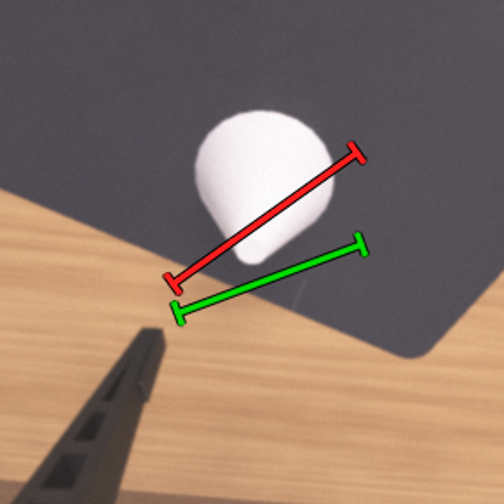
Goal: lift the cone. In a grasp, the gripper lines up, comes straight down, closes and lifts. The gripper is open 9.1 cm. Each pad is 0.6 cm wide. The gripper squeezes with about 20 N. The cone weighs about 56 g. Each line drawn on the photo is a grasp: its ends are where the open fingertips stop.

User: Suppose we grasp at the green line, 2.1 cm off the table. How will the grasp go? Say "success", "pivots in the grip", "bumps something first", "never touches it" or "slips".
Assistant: never touches it
